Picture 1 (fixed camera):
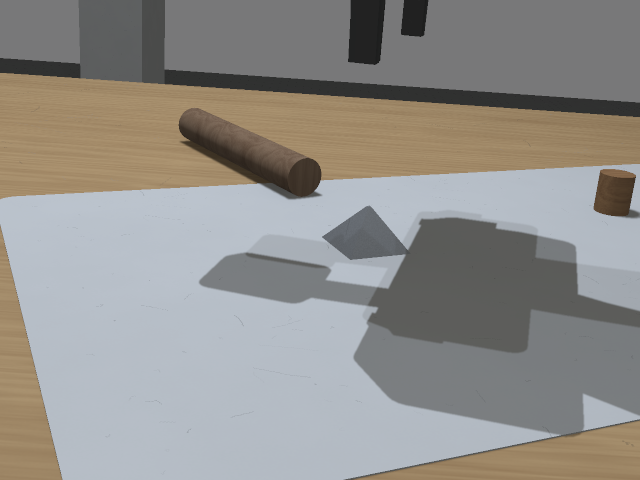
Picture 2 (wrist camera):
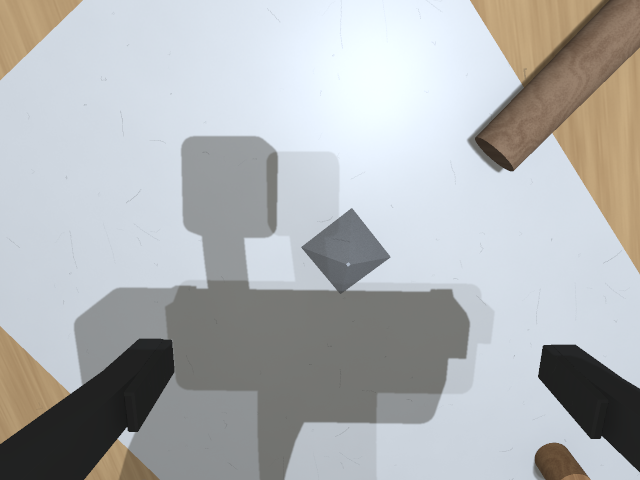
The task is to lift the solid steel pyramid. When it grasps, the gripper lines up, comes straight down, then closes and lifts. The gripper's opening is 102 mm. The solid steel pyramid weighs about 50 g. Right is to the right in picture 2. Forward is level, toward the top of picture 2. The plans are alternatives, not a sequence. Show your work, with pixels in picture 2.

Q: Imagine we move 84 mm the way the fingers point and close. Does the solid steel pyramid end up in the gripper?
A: Open fingertips: (234, 263) and (452, 266)
Their height above the table: 8 mm
Way in: clear.
The fingers overlap it by 11 mm from their tips.
They meet a corner or a slope.
That's too steep for friction to hold.
Answer: No.

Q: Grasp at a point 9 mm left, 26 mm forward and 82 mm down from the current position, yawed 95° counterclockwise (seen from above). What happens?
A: Open fingertips: (315, 91) and (330, 316)
Their height above the table: 10 mm
Way in: clear.
The fingers overlap it by 6 mm from their tips.
They only catch its edge, so the first finger pushes it aside.
Answer: A finger catches its edge, and pushes it aside.
